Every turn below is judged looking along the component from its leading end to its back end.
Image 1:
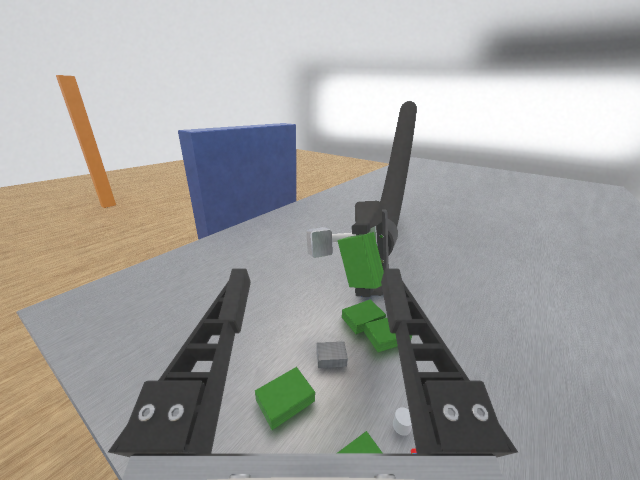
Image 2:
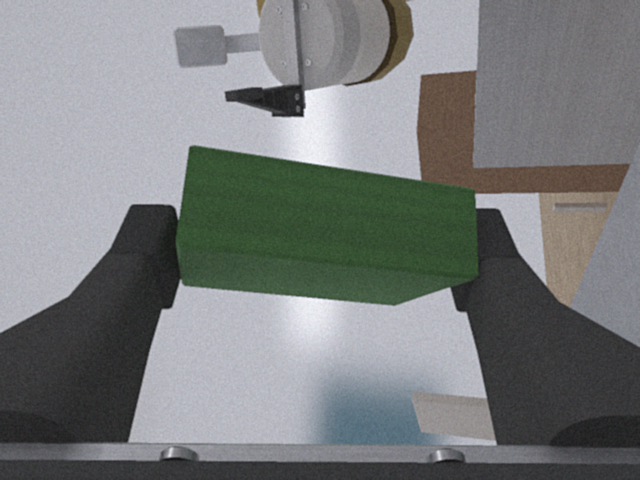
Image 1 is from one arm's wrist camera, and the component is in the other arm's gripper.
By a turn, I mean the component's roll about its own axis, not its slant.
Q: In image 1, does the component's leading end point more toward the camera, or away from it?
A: toward
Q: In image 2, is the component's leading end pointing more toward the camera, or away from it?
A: away
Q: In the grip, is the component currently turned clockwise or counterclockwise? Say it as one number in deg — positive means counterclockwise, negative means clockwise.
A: 13
